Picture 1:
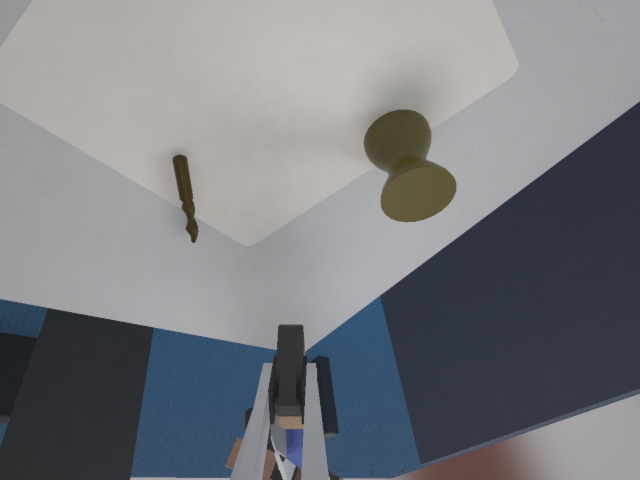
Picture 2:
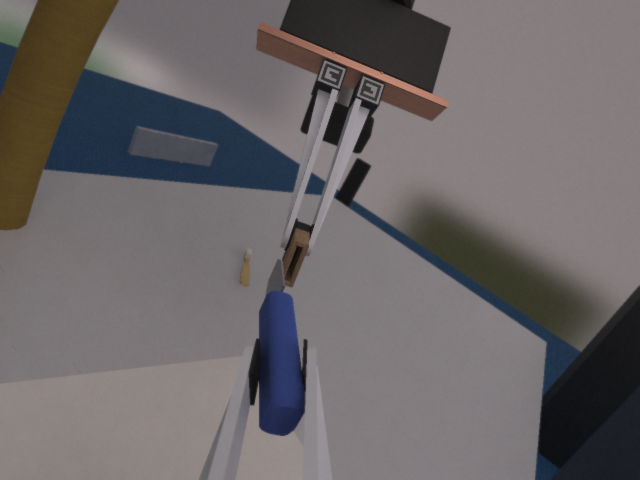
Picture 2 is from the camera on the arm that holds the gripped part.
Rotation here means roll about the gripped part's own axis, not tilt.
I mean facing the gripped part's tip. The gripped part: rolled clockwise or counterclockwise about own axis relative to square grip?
Counterclockwise

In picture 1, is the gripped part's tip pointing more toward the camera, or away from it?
Toward

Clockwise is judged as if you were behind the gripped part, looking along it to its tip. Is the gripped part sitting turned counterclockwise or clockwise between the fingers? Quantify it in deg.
22° clockwise
